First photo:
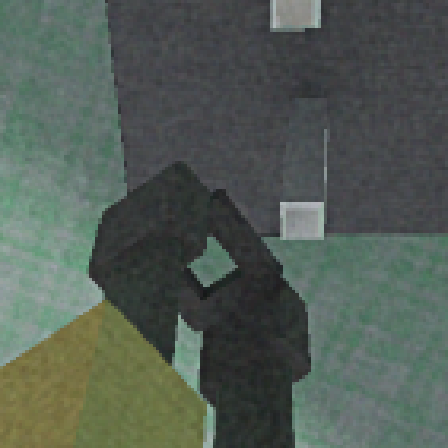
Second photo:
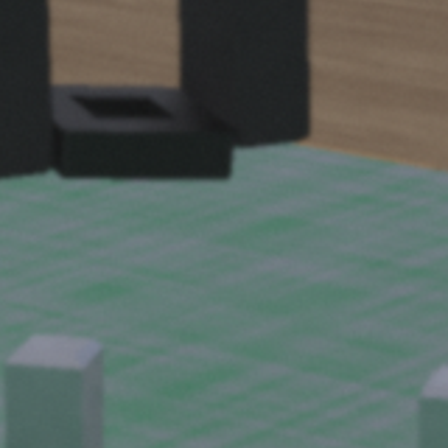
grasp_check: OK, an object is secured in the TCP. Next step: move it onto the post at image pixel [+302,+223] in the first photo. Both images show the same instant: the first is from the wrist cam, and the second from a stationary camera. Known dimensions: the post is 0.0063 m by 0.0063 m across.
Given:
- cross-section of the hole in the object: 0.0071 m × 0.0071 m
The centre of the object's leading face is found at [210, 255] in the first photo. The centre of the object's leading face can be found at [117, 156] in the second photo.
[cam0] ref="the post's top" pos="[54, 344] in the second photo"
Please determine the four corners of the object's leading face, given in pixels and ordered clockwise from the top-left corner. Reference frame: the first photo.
[135, 241], [221, 185], [285, 268], [199, 321]
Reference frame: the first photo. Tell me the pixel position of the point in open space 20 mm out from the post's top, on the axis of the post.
[296, 297]
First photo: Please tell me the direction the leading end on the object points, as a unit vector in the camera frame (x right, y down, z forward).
[0.11, -0.37, 0.92]
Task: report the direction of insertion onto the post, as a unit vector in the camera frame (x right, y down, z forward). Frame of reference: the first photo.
[0.10, -0.46, 0.88]
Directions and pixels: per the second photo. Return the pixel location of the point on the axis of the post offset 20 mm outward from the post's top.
[52, 96]
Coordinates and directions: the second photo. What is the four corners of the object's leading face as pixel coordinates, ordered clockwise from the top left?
[6, 130], [172, 133], [233, 182], [59, 180]
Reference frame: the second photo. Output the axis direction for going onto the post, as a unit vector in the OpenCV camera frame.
[0.01, 0.98, 0.19]
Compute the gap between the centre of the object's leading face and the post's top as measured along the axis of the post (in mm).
13 mm
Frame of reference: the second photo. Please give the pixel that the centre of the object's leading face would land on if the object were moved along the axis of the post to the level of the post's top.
[118, 304]
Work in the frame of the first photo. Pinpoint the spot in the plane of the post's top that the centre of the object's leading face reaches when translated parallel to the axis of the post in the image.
[219, 212]
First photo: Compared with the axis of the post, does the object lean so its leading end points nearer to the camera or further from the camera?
further
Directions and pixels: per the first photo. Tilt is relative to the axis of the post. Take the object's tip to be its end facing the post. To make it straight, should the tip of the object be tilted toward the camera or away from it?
The tip should be tilted 6° toward the camera.
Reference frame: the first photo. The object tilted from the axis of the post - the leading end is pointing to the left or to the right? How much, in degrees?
right, 2°
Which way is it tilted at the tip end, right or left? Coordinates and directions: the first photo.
right
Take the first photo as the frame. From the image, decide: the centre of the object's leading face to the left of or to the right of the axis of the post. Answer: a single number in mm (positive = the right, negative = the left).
-12
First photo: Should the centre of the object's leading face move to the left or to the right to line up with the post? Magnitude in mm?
right, 12 mm
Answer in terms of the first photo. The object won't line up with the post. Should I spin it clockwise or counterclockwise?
Spin it 34° clockwise.
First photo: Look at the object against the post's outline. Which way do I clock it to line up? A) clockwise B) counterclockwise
A
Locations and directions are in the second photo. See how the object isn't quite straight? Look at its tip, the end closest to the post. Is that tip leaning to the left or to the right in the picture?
Left
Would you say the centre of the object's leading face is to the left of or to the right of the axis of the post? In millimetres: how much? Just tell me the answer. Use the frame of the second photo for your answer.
right, 5 mm
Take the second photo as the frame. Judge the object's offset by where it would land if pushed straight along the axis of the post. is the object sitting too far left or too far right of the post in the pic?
too far right
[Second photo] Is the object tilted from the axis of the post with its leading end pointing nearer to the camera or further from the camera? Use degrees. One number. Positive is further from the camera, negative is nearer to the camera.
1
